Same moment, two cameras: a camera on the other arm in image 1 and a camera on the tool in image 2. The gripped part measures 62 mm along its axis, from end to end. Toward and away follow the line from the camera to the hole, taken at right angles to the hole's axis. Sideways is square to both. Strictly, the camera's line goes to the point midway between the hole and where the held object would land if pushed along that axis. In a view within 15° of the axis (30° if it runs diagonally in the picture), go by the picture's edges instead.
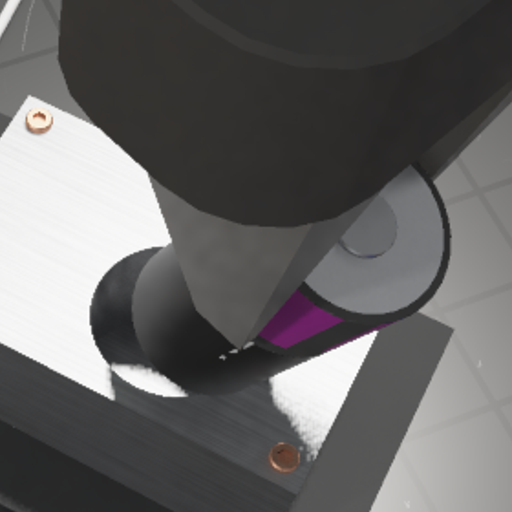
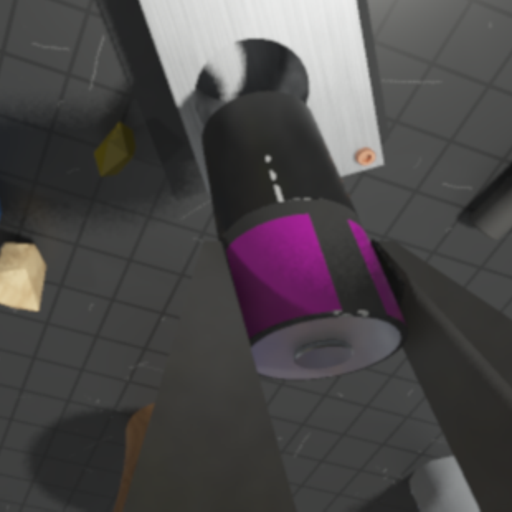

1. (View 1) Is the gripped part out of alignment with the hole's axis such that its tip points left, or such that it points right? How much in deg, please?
17° left
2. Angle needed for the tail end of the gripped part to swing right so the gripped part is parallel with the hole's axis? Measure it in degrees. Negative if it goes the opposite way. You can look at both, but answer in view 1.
-17
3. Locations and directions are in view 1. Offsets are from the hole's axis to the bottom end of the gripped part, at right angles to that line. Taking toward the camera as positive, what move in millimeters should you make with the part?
-3.7 mm
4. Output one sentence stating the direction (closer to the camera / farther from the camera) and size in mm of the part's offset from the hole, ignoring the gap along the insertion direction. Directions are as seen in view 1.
The part is 3.7 mm closer to the camera.
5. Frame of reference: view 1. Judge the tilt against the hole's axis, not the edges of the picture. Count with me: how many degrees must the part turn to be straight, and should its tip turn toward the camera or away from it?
7 degrees, toward the camera.
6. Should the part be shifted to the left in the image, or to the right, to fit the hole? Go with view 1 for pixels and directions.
It should be shifted to the left.
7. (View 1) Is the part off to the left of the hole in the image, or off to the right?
It's off to the right.
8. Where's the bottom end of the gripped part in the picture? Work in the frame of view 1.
(207, 316)
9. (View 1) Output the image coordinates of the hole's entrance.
(173, 319)
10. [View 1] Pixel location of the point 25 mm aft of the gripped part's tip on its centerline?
(262, 283)
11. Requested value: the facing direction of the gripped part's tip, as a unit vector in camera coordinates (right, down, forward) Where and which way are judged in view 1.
[-0.25, 0.23, 0.94]
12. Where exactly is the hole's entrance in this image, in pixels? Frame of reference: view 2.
(251, 94)
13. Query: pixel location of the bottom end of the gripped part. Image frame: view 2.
(257, 133)
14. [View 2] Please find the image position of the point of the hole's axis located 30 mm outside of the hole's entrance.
(274, 137)
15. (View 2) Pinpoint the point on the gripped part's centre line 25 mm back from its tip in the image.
(277, 203)
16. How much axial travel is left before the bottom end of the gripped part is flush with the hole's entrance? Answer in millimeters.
12.9 mm
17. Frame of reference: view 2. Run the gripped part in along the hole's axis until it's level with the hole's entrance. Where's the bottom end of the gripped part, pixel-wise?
(249, 115)
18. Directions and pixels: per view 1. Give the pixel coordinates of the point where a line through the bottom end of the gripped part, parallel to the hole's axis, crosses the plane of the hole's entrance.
(197, 343)
